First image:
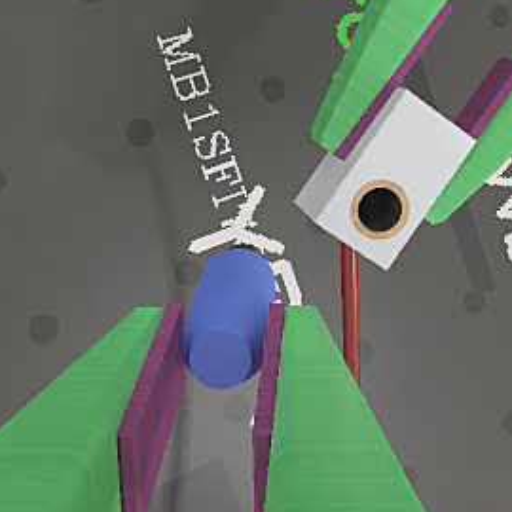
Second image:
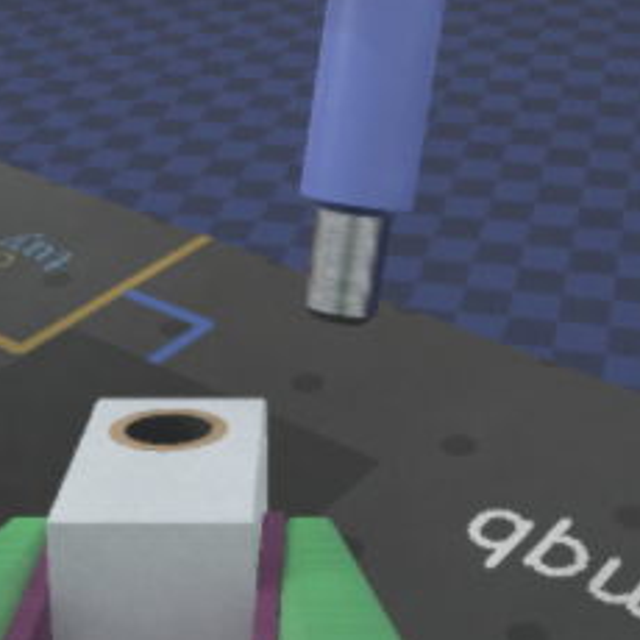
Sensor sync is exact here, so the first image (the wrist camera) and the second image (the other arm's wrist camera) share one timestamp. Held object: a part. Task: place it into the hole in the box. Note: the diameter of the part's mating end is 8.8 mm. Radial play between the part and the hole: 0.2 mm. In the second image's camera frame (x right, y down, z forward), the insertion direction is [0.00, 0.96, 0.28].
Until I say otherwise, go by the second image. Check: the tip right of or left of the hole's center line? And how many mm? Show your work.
Tip at (338, 319), hole at (168, 429)
Gap along the axis ≈ 4.9 mm
Pushed straight in, it lands at (338, 359)
Its miss has a component of 169.5 px right
Scale that way ≈ 9.08 px/mm
Offset = 169.5 / 9.08 = 18.7 mm
So: Right, 18.7 mm
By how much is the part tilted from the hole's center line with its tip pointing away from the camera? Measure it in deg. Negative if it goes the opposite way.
-6
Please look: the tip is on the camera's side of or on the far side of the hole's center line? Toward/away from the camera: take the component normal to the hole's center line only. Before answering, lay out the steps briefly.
The second image: tip at (338, 319), hole at (168, 429)
The first image: tip at (243, 264), hole at (380, 210)
Let g be the gap along the axis, d the offset away from the second image's camera, and s the offset to the right in the second image
s ≈ 18.7 mm
In the second image it looks 12.0 mm out along the axis: 0.94 g + 0.35 d - 0.02 s = 12.0
In the first image it looks 23.5 mm across the axis (down is positive): 1.0 d + 0.06 s = 23.5
Solving: g = 4.8 mm, d = 22.4 mm
So: Far side
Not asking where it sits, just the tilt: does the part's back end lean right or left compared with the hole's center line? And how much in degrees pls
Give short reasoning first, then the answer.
Tip at (338, 319)
30 mm back along its center line: (377, 61)
If it were straight, that would be at (339, 60)
The difference has a component of 39.6 px right
At about 8.88 px/mm, that's 39.6 / 8.88 = 4.5 mm
Its back end leans asin(4.5 / 30) = 9° that way, so its tip points left
So: Right, 9°
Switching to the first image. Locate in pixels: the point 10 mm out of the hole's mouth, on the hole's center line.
(393, 219)
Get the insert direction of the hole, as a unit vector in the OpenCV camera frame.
[-0.22, -0.15, 0.96]
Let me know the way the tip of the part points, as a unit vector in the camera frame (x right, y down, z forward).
[-0.04, -0.17, 0.99]
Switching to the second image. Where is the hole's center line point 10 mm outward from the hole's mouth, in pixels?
(165, 336)
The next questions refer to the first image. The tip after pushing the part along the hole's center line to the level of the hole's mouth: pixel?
(240, 258)
